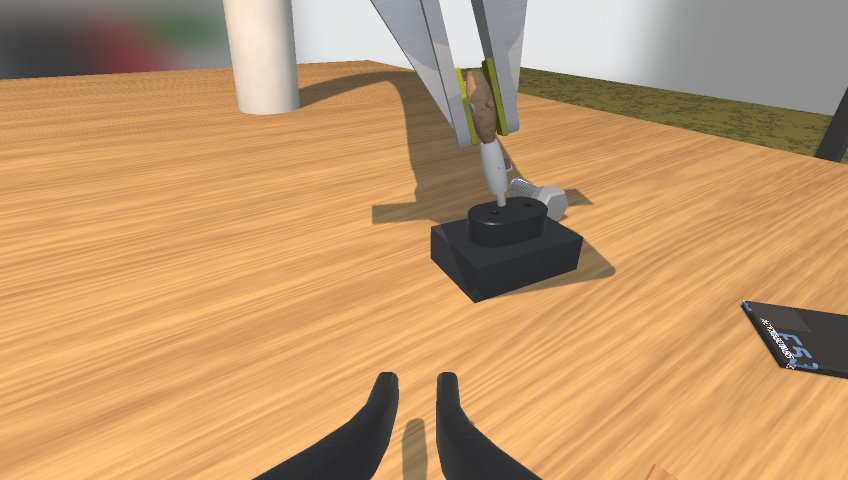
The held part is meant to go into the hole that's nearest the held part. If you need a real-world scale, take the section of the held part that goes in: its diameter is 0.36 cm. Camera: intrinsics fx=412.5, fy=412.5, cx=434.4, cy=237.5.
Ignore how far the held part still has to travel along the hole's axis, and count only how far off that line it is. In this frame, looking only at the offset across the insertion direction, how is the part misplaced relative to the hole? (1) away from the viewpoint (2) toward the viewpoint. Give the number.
1
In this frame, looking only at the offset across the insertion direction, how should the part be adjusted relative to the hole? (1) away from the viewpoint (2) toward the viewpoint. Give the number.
2
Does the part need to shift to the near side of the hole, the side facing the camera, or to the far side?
near
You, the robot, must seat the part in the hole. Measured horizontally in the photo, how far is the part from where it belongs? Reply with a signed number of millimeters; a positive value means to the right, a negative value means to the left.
+2.7 mm
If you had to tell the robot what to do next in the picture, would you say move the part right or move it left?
I'd say move it left.
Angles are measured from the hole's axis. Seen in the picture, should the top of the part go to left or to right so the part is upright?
right
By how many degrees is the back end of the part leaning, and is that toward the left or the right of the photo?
17°, toward the left.
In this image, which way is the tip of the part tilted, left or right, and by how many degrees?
Right, 17 degrees
